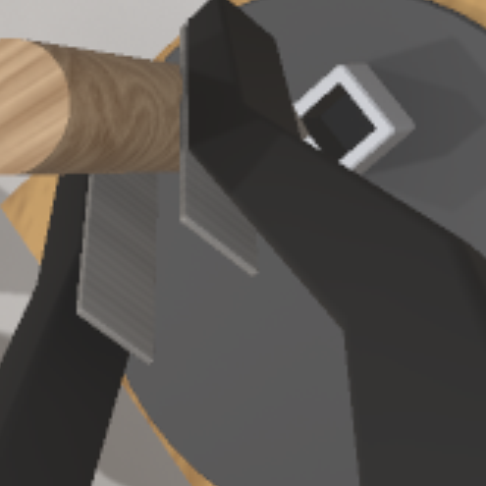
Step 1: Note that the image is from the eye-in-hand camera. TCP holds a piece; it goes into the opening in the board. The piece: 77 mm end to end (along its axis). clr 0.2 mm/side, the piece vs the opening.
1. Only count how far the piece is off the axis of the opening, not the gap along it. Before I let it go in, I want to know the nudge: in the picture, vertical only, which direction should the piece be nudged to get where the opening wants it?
Down

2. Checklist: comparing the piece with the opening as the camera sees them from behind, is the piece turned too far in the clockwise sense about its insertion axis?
Yes

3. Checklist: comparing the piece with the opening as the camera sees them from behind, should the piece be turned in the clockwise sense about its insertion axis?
No

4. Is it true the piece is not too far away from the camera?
No

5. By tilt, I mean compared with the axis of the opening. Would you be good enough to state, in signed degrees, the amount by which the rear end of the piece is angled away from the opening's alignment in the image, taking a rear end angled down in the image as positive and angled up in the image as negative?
-4°

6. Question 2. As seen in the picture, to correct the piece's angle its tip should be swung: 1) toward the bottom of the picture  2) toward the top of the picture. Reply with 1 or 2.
2

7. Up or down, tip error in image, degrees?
Down 4°

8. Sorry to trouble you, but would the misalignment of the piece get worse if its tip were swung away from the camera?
Yes

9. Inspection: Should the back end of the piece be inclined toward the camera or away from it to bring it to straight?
The back end should be inclined 6° away from the camera.

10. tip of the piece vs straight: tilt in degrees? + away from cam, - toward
+6°

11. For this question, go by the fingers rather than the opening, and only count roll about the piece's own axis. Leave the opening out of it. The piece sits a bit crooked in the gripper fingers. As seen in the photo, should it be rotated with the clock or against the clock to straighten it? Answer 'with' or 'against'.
against
